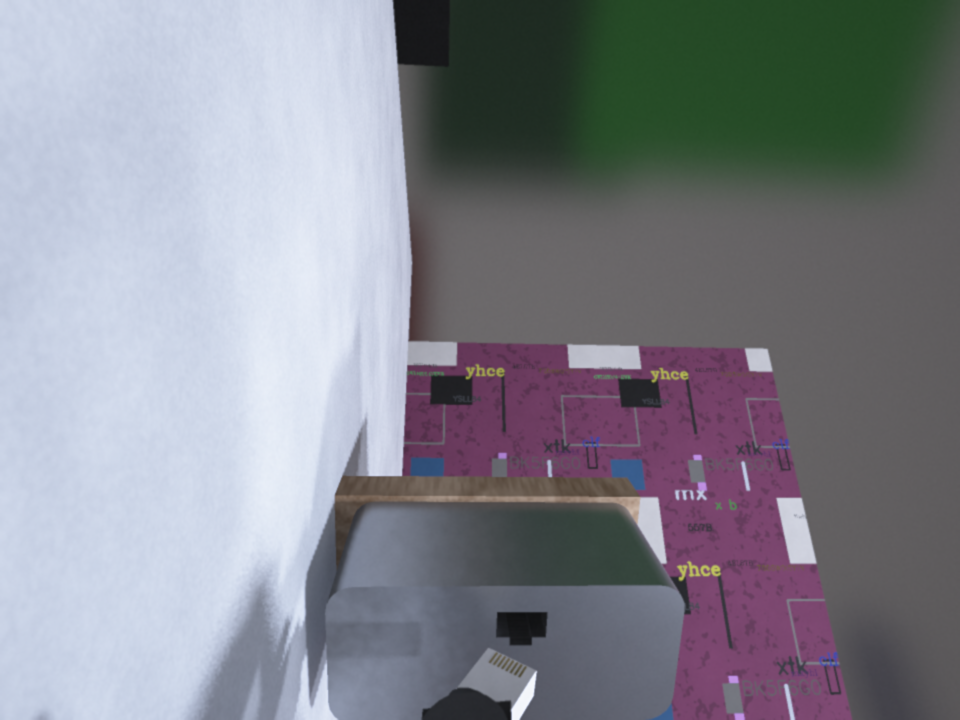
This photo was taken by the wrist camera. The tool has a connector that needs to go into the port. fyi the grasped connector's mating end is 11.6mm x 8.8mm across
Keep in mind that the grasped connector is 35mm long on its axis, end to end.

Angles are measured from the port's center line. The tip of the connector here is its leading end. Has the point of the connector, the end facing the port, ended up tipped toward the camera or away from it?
Away from it
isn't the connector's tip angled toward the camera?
no
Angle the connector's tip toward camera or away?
toward
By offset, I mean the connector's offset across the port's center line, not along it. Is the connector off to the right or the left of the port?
It's off to the left.
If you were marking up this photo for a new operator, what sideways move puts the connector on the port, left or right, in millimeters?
Right, 4.1 mm
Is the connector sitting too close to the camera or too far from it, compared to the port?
Too far
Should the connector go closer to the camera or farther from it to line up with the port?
Closer
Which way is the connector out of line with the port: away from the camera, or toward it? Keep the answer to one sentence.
It is out of line away from the camera.
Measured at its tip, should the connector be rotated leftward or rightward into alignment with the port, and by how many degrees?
Leftward, 31.7°
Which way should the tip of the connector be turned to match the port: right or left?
Left
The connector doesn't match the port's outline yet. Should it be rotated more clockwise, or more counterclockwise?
It should be rotated more counterclockwise.
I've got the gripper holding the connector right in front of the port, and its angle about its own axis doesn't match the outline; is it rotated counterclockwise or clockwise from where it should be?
It's rotated 3.1° clockwise from where it should be.
